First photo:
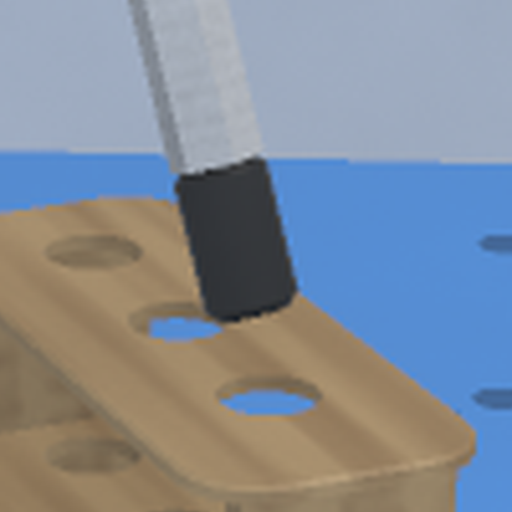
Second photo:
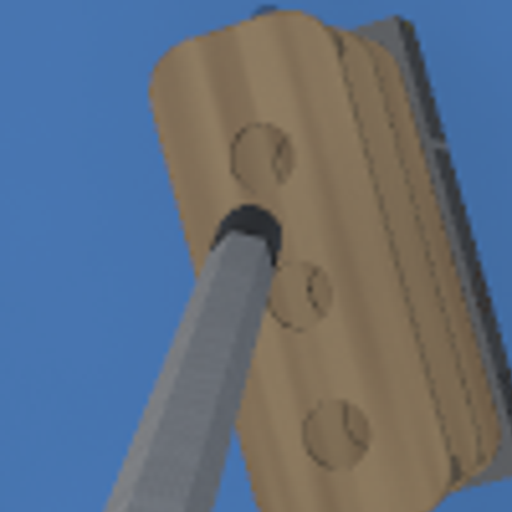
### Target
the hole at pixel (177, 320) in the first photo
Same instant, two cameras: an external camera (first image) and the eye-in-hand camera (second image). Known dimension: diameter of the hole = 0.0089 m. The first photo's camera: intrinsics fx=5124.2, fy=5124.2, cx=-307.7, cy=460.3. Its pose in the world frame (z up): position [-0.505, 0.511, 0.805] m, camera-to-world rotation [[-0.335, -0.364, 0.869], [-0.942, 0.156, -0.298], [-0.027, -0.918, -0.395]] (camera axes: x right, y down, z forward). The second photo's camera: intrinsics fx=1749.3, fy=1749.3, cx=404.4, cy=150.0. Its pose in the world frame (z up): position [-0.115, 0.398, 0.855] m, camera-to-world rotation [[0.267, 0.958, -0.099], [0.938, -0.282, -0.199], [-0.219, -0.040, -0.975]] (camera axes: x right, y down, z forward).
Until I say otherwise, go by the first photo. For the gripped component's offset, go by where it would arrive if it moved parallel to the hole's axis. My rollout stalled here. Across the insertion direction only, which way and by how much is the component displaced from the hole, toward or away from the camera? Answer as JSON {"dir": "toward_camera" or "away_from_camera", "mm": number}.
{"dir": "toward_camera", "mm": 6.8}

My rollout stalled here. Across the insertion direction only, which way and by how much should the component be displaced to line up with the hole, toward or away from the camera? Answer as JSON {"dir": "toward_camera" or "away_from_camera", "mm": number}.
{"dir": "away_from_camera", "mm": 6.8}

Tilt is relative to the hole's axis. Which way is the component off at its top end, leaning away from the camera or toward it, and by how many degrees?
Away from the camera, 13°

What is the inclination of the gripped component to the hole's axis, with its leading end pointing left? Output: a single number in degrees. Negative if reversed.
-14

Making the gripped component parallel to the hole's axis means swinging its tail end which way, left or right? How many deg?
14 deg right

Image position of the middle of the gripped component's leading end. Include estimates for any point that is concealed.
[254, 312]

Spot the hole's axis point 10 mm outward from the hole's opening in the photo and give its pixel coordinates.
[179, 214]

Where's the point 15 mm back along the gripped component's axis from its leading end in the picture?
[213, 144]

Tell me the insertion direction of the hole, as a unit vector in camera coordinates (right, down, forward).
[0.03, 0.92, 0.39]

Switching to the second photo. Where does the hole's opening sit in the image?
[299, 294]

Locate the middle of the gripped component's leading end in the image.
[250, 234]

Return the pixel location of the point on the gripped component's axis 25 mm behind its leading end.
[231, 291]

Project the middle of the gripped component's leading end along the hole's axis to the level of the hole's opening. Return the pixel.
[259, 234]

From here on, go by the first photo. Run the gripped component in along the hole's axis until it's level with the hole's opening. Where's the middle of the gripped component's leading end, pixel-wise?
[253, 351]

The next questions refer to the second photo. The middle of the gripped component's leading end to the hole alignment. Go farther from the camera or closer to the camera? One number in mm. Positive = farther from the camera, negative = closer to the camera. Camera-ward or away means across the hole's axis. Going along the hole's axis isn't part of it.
-4.7

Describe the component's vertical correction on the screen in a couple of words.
Move it down

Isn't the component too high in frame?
Yes
